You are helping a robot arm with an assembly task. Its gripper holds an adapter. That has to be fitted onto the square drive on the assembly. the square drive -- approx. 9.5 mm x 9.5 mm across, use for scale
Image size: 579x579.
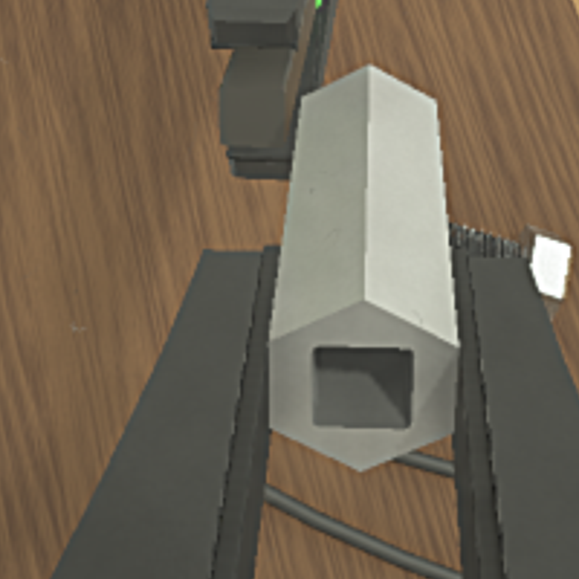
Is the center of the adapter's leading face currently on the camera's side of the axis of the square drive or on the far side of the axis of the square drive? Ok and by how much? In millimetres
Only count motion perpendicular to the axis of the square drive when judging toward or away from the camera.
4.0 mm to the camera's side

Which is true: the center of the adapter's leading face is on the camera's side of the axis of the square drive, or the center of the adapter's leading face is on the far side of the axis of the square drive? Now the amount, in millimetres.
4.0 mm to the camera's side

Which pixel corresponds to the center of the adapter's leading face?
[368, 132]

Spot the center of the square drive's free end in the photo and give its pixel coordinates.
[252, 117]

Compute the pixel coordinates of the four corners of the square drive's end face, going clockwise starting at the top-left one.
[218, 86], [285, 89], [285, 148], [219, 145]

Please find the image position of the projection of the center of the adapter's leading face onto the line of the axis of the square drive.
[247, 134]

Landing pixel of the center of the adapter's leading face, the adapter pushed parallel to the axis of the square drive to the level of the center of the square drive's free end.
[369, 115]

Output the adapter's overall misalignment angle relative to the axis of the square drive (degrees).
2
